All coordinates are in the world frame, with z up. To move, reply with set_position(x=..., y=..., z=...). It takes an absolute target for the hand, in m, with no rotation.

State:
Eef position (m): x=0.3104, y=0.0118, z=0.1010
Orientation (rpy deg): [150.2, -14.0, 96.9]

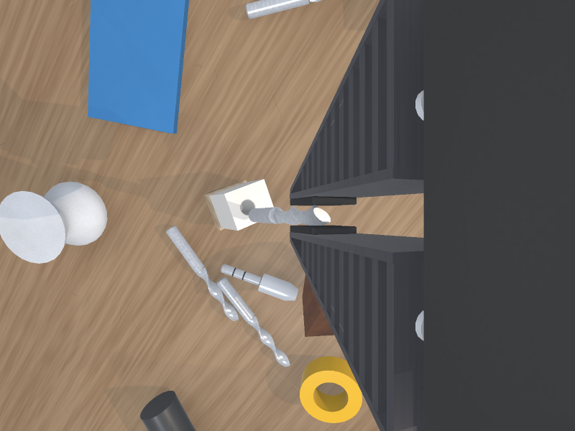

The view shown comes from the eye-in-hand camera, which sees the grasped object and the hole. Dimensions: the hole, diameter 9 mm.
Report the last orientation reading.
[150.2, -14.0, 96.9]
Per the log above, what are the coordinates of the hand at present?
x=0.3104, y=0.0118, z=0.1010
